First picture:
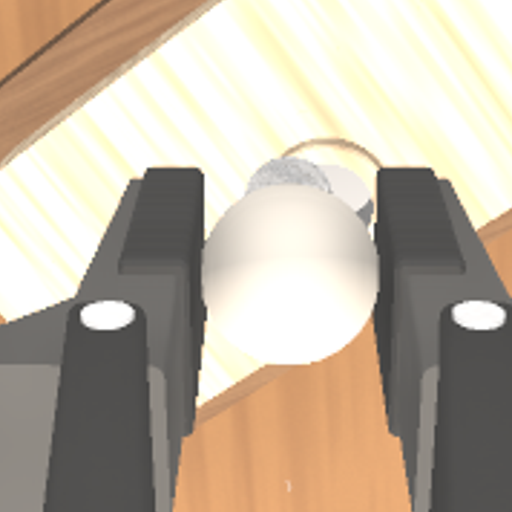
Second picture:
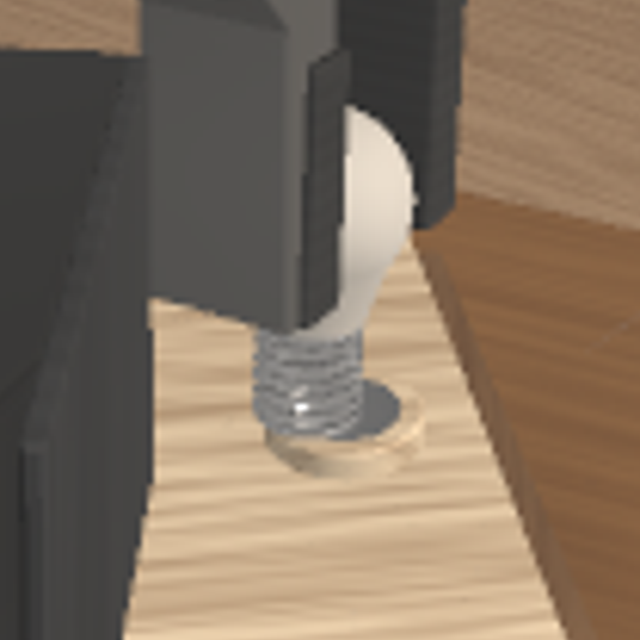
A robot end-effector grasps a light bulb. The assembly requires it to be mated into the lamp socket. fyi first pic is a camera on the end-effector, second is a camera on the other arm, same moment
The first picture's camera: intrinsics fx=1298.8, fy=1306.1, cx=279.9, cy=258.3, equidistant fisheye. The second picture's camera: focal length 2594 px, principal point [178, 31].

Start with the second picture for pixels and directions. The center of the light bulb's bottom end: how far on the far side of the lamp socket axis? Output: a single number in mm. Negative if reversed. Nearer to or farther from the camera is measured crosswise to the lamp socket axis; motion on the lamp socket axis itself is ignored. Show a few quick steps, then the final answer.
The second picture: leading end at [306, 414], lamp socket at [343, 407]
The first picture: leading end at [288, 196], lamp socket at [327, 207]
Let g be the gap along the axis, d the offset away from the second picture's camera, and s the offset to the right in the second picture
s ≈ -4.1 mm
In the second picture it looks -0.7 mm out along the axis: 0.83 g + 0.55 d = -0.7
In the first picture it looks -5.3 mm across the axis (right is positive): 0.81 d + 0.59 s = -5.3
Solving: g = 1.5 mm, d = -3.6 mm
Answer: -3.6
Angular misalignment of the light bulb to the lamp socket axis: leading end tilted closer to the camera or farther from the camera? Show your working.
If it were straight, the light bulb would be seen about 56° from end-on
It's seen about 61° from end-on
Its back end leans 61 - 56 = 5° farther from the camera, so its leading end points closer to the camera
Answer: Closer
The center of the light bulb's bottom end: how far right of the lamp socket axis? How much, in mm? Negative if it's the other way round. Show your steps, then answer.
Leading end at [306, 414], lamp socket at [343, 407]
Gap along the axis ≈ 1.5 mm
Pushed straight in, it lands at [306, 426]
Its miss has a component of 37.7 px left
Scale that way ≈ 9.19 px/mm
Offset = 37.7 / 9.19 = 4.1 mm
Answer: -4.1
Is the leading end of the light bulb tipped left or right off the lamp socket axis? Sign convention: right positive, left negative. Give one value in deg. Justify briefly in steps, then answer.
Leading end at [306, 414]
10 mm back along its center line: [309, 330]
If it were straight, that would be at [305, 334]
The difference has a component of 3.8 px right
At about 9.39 px/mm, that's 3.8 / 9.39 = 0.4 mm
Its back end leans asin(0.4 / 10) = 2° that way, so its leading end points left
Answer: -2
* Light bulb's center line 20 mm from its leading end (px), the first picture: [289, 256]
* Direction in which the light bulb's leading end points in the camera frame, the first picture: [0.00, -0.40, 0.92]
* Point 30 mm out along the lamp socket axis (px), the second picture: [344, 164]
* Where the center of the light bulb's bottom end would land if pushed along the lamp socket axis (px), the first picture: [289, 192]
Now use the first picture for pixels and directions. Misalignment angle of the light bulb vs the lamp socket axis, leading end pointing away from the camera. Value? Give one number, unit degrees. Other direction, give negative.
1
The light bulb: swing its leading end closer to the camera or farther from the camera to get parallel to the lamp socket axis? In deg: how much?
1° closer
